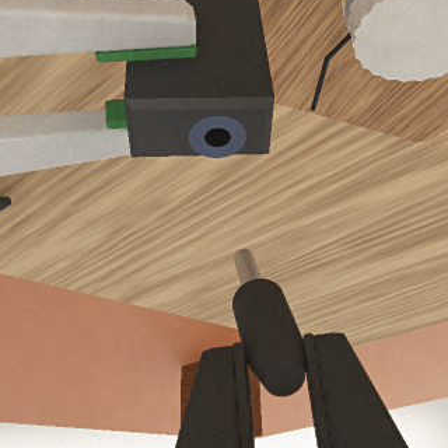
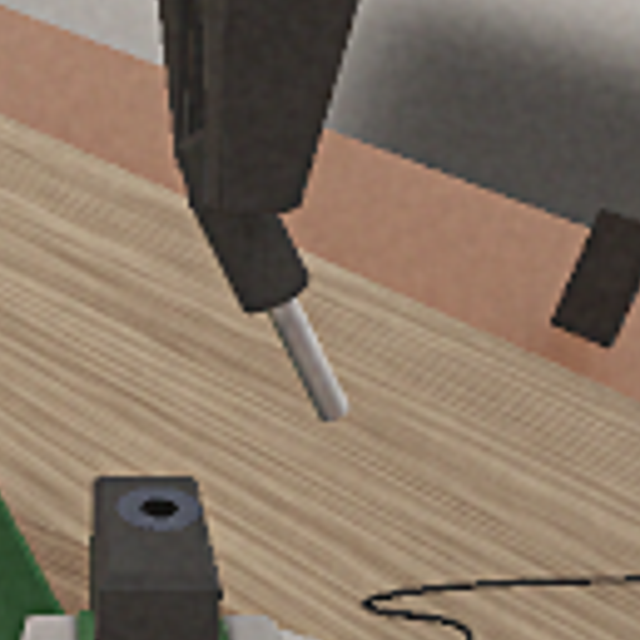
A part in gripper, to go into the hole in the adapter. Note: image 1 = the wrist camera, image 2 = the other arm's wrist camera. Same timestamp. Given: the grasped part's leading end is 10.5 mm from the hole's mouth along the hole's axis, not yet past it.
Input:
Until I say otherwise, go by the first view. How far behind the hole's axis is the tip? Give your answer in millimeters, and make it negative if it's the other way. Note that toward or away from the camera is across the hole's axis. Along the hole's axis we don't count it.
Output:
22.5
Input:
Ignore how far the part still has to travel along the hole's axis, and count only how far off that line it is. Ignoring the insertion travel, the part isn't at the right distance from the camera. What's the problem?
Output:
It's too far from the camera.
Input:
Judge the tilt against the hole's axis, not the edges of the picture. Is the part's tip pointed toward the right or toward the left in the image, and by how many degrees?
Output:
Toward the left, 6°
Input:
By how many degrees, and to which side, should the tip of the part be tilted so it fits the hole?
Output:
6° to the right
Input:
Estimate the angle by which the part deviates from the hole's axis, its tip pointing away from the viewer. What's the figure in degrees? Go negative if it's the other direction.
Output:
28
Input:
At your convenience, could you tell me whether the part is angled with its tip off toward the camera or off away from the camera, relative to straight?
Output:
Away
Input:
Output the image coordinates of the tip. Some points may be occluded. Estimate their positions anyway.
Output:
[243, 256]
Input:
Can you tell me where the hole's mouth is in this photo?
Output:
[217, 137]
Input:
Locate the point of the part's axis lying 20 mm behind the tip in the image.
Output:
[260, 308]
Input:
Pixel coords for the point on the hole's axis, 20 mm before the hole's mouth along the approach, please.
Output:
[223, 223]
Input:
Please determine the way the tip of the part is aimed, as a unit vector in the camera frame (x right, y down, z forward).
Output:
[-0.20, -0.32, 0.93]
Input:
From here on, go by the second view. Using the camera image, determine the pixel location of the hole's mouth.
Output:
[159, 508]
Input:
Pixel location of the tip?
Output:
[335, 416]
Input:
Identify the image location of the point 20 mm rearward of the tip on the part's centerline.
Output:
[269, 279]
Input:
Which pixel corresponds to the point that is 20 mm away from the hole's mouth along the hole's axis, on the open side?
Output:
[165, 361]
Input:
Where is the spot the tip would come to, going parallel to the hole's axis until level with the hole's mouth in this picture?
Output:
[328, 489]
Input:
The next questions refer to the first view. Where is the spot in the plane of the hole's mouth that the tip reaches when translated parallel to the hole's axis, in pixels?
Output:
[239, 215]
